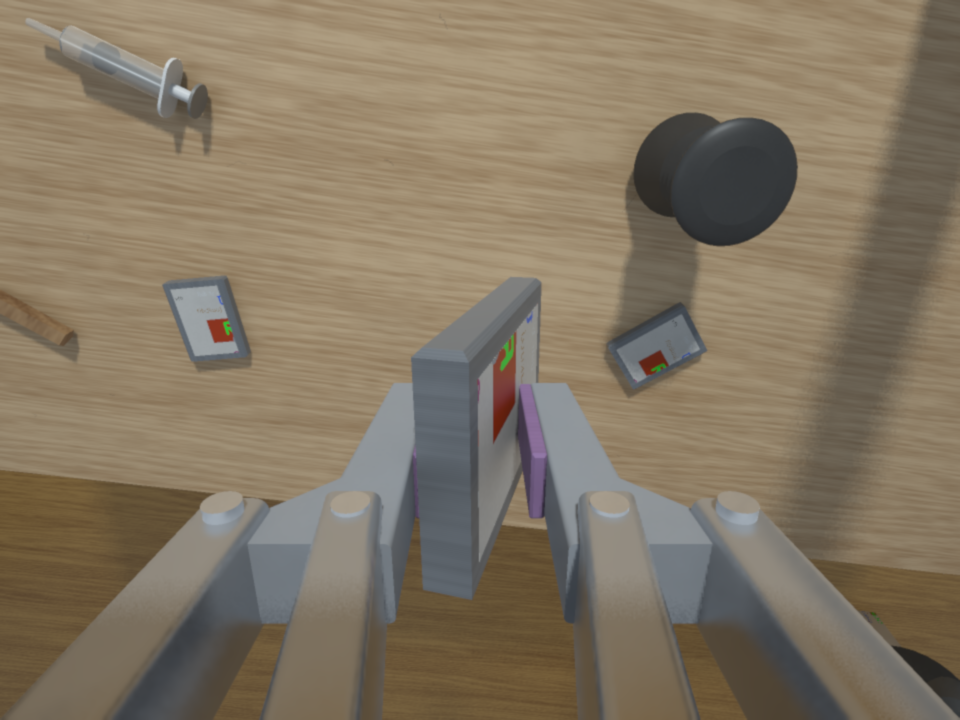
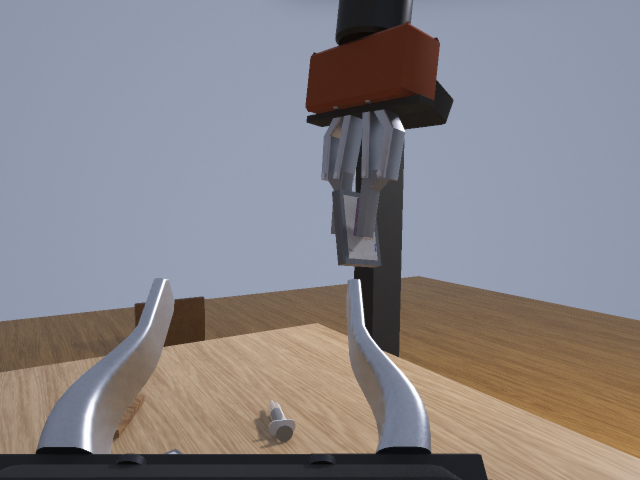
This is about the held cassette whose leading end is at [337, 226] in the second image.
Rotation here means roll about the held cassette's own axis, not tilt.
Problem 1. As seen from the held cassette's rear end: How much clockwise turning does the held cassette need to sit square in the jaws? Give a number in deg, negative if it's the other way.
-16
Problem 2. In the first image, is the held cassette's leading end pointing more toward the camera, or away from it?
Away
